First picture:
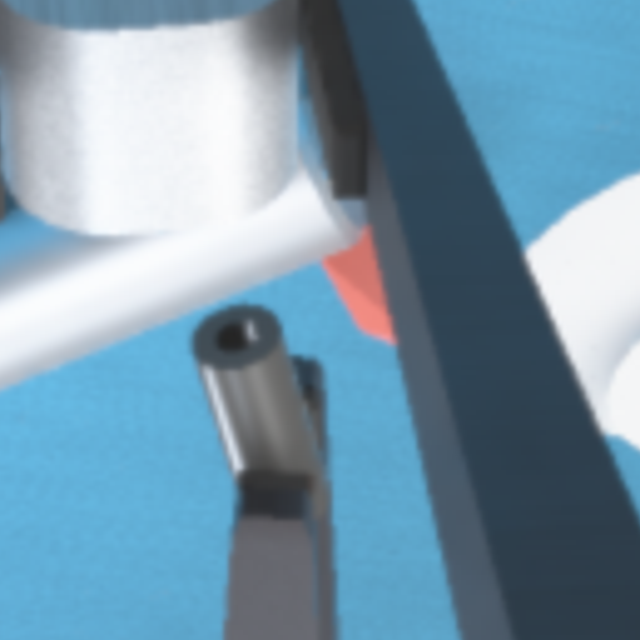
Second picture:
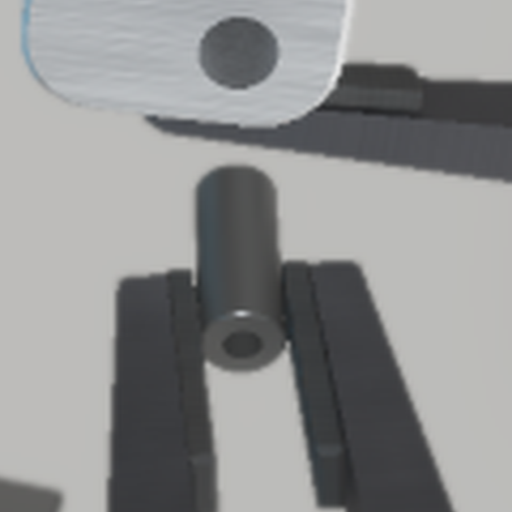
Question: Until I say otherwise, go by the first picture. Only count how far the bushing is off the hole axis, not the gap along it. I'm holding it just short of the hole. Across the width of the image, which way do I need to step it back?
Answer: To the left.

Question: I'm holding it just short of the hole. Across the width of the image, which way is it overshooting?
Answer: To the right.

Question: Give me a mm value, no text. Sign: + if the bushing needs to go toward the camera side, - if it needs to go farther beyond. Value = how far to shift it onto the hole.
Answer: 0.7

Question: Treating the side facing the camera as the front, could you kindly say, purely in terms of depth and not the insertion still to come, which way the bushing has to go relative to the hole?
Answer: Toward the front

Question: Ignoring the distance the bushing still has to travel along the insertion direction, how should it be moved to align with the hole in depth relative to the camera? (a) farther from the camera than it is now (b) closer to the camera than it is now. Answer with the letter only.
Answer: b

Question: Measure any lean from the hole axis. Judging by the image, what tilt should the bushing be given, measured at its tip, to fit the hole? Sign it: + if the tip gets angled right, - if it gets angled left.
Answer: 13°

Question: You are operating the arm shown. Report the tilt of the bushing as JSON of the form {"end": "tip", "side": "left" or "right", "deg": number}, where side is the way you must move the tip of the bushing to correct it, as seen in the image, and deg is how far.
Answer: {"end": "tip", "side": "right", "deg": 13}
